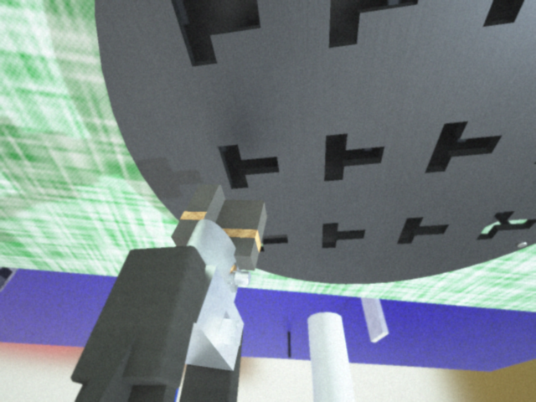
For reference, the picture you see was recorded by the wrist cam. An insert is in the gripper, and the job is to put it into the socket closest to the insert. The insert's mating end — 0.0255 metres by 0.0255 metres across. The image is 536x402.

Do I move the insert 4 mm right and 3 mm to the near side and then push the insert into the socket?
No. Tilt the insert's tail end 8° right, pivoting on its leading end. Then make that move, and guide it straight in.
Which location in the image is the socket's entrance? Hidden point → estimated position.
(251, 167)
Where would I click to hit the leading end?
(236, 206)
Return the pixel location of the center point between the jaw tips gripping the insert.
(200, 298)
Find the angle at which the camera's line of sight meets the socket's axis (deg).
38
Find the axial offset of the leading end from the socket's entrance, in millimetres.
25
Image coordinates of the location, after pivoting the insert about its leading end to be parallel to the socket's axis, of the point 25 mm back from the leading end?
(229, 257)
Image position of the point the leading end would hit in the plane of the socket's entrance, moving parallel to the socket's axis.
(242, 170)
